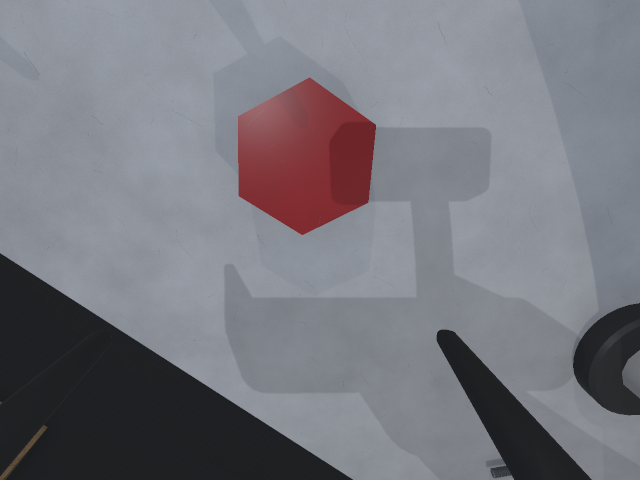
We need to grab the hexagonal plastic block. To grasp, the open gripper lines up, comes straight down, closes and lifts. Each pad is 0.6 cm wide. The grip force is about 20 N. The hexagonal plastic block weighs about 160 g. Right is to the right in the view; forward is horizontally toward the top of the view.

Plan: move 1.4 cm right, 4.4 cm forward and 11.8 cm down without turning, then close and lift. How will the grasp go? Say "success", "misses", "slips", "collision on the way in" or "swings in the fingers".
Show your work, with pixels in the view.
Open fingertips: (223, 163) and (401, 165)
Their height above the table: 1.7 cm
Way in: clear.
The fingers overlap it by 1.9 cm from their tips.
Width at the pads: 7.4 cm
Once gripped, the pads press on it head-on.
Weight: about 160 g
Center of mass: (305, 158), 0.4 cm horizontally from the middle of where it's gripped
The pads can hold that.
Answer: success

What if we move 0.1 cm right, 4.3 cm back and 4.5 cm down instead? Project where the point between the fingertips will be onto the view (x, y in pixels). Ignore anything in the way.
(290, 362)

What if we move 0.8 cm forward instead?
(276, 315)
